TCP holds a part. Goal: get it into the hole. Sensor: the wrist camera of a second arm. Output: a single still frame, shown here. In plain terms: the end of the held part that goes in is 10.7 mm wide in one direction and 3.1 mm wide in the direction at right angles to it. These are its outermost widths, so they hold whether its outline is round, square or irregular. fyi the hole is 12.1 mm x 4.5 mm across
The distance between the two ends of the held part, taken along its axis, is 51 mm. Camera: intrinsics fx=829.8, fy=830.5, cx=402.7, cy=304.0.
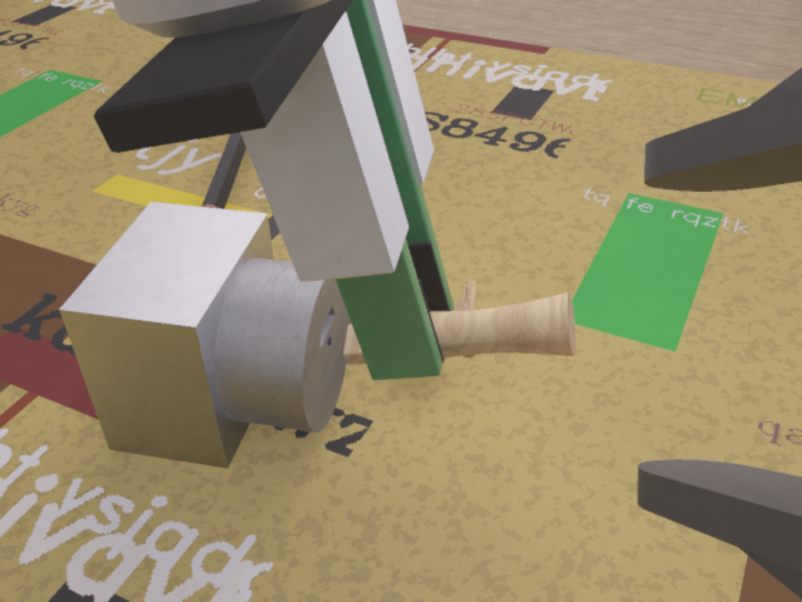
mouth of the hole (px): (327, 325)
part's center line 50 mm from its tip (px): (564, 324)
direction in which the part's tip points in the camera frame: [-0.95, 0.09, 0.29]
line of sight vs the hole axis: 75°
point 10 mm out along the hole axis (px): (368, 330)
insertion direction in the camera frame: [-0.98, -0.11, 0.18]
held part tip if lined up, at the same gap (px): (350, 327)
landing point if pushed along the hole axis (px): (324, 339)
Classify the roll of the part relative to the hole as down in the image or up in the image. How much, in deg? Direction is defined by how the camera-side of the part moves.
down, 17°
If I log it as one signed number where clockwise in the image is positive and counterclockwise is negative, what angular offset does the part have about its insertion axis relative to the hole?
-17°
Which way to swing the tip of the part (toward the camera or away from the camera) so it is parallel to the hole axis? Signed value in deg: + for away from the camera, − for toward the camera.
-8
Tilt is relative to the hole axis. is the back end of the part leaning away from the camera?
no
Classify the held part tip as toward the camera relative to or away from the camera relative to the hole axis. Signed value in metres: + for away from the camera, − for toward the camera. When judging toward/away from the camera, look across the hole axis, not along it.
-0.0009
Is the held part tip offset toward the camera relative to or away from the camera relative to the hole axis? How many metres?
toward, 0.0009 m
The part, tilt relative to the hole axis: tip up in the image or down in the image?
down
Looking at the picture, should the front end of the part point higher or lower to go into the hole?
higher
